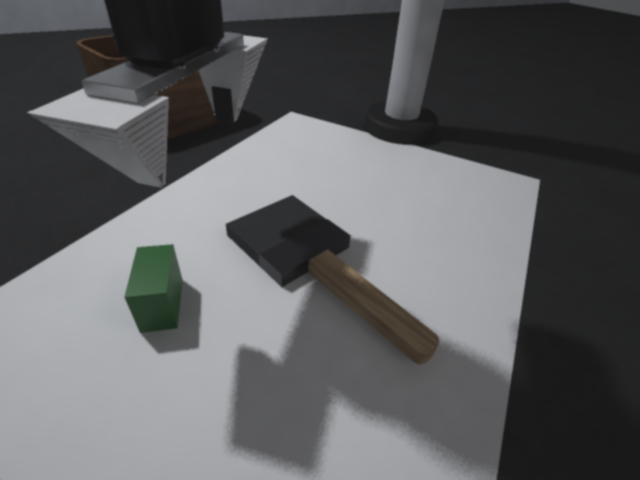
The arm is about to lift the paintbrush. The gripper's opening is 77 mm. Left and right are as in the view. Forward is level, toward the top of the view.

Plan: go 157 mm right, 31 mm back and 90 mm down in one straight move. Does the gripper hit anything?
Yes
